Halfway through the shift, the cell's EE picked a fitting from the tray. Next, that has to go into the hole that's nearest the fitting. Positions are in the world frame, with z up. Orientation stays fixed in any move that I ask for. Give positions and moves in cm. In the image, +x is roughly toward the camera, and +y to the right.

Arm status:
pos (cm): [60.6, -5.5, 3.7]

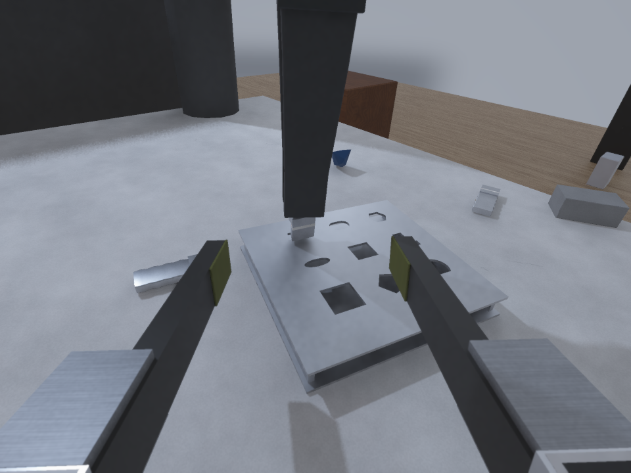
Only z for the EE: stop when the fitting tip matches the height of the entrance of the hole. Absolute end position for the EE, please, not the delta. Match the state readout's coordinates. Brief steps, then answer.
Now at [60.6, -5.5, 3.7]
Move by [0.0, 0.0, -0.2]
x: 60.6 + 0.0 = 60.6
y: -5.5 + 0.0 = -5.5
z: 3.7 - 0.2 = 3.5
So: [60.6, -5.5, 3.5]
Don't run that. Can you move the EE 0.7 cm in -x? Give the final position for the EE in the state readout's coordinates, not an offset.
[59.9, -5.5, 3.7]
